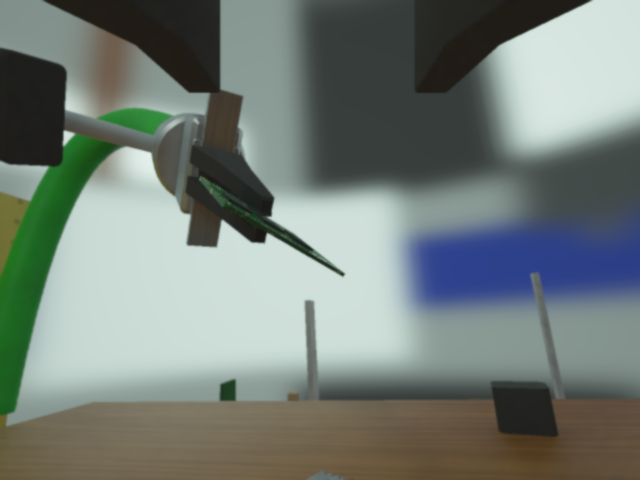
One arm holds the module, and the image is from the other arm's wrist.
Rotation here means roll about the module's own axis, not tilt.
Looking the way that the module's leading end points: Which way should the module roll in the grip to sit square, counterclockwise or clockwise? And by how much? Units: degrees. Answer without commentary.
clockwise, 23.2 degrees

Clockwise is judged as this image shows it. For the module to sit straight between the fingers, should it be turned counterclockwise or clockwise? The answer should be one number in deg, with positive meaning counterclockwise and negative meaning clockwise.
23.2

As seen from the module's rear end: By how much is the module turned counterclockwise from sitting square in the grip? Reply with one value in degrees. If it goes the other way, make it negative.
23.2
